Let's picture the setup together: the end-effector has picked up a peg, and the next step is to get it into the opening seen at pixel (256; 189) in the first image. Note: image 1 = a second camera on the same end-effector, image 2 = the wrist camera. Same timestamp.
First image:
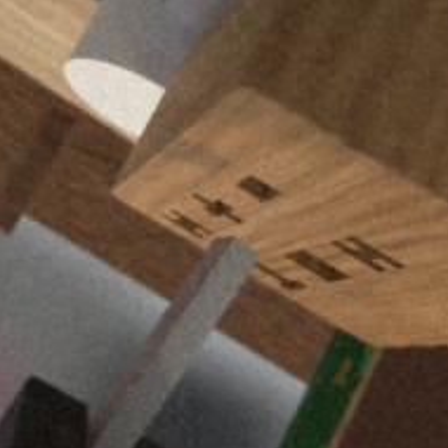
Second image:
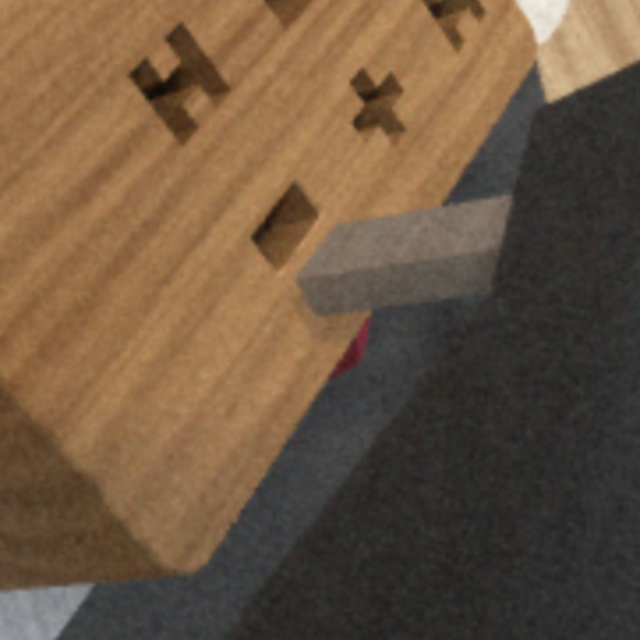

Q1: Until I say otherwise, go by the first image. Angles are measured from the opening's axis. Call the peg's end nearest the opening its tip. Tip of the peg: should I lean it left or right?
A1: Left.
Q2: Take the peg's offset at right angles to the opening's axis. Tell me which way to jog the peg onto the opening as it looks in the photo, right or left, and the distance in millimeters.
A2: Left, 1.1 millimeters
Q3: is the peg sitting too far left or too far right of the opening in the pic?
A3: too far right
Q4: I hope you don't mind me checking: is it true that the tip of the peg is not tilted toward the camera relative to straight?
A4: No
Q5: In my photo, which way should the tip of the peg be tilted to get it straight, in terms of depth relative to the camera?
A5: Away from the camera
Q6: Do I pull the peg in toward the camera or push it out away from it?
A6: Push it out away from the camera, 7.3 mm.
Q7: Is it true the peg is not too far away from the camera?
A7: Yes
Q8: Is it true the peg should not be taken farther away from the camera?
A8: No
